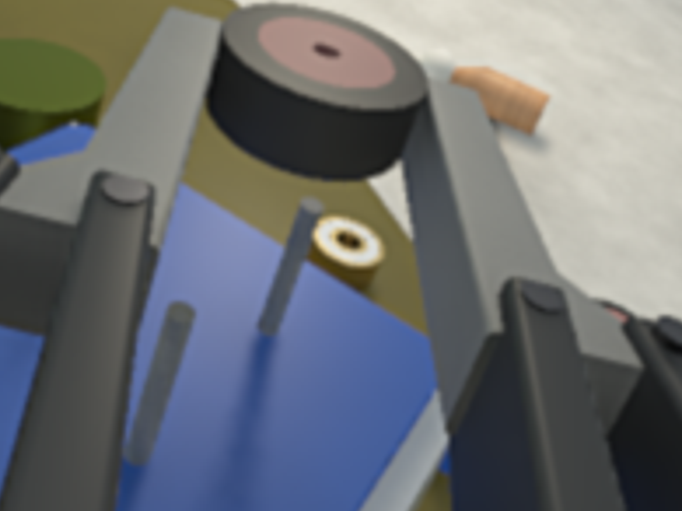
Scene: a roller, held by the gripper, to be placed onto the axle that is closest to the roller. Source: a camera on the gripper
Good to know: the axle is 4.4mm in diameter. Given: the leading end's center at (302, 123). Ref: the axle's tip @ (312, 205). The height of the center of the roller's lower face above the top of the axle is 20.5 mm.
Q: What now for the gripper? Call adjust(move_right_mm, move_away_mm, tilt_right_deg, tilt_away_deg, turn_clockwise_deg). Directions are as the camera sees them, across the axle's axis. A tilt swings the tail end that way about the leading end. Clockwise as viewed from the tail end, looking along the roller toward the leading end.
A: adjust(6.3, 9.4, 1, 0, 0)
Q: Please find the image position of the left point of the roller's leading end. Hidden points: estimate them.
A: (207, 90)
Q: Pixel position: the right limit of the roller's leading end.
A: (400, 157)
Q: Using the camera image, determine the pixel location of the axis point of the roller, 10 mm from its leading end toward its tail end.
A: (320, 71)
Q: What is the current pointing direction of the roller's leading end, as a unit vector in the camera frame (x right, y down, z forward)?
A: [-0.27, 0.87, 0.41]
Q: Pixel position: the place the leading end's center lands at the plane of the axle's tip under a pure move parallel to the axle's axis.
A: (269, 221)
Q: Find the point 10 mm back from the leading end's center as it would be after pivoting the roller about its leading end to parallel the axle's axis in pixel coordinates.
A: (320, 71)
